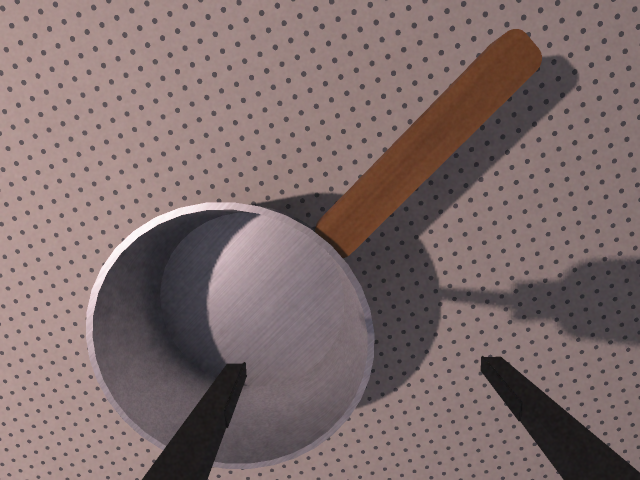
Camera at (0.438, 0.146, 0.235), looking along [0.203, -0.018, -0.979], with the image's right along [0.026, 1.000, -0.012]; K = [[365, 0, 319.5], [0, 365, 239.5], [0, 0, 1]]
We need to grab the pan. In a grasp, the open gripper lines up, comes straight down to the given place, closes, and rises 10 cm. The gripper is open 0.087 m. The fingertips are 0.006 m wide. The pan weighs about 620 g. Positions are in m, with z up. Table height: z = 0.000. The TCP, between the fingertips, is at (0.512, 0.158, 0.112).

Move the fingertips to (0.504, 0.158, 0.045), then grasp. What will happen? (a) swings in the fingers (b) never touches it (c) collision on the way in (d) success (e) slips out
a
